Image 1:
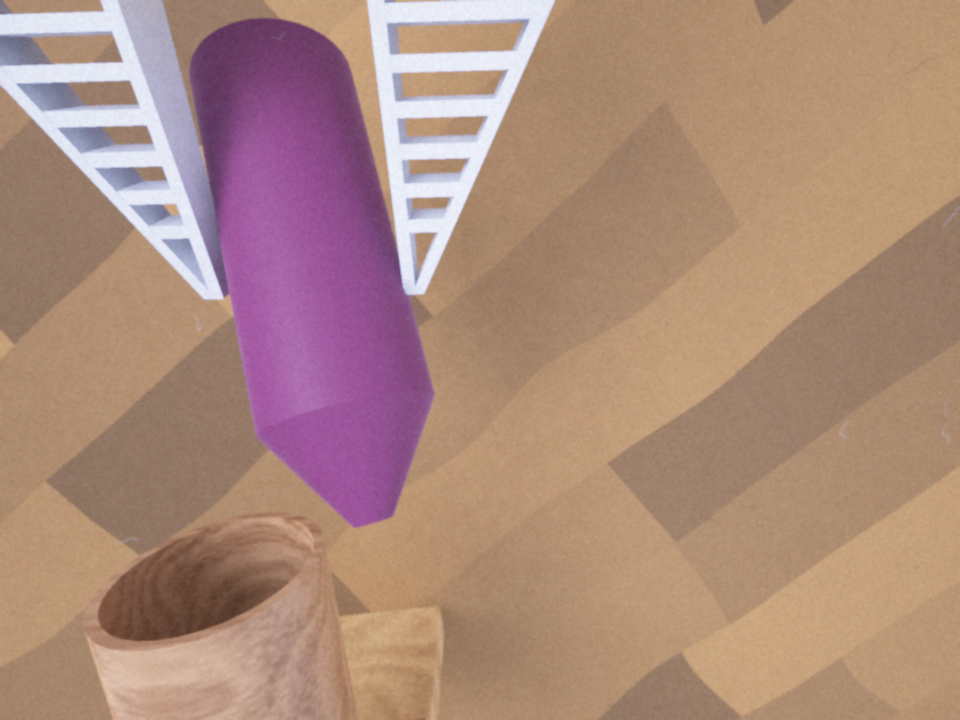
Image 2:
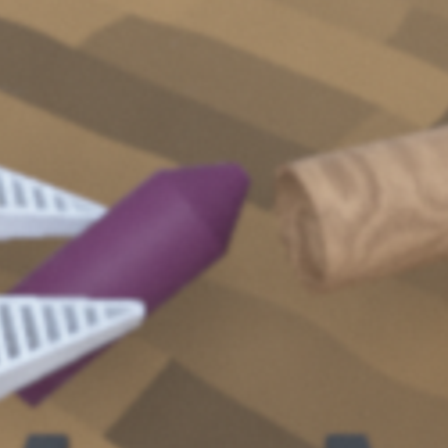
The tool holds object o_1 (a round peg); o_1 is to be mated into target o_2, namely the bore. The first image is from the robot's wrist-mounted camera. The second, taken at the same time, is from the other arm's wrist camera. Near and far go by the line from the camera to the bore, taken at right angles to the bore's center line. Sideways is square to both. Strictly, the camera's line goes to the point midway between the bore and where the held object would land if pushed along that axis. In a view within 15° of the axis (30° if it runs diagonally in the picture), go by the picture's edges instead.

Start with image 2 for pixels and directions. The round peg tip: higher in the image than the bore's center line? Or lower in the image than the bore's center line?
Higher
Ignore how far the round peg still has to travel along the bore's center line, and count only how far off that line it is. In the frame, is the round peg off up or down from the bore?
up
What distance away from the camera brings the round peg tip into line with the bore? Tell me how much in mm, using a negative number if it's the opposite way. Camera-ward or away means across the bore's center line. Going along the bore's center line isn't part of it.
-20.6
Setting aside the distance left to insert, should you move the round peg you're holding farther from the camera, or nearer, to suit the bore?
Nearer
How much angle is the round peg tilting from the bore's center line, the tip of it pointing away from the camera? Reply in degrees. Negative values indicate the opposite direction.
-11
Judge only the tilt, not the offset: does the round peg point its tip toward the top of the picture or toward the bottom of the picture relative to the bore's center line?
Up
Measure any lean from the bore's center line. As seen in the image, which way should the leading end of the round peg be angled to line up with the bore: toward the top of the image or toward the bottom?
bottom
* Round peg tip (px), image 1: [373, 521]
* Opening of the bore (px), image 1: [214, 567]
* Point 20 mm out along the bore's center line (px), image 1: [188, 462]
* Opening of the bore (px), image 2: [299, 230]
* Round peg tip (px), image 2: [244, 171]
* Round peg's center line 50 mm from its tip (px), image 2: [108, 278]
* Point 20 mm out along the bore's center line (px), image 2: [231, 248]
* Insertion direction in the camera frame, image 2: [0.94, -0.30, 0.15]
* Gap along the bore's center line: 5.1 mm
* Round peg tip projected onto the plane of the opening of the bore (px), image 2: [260, 167]
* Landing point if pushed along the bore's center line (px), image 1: [378, 547]
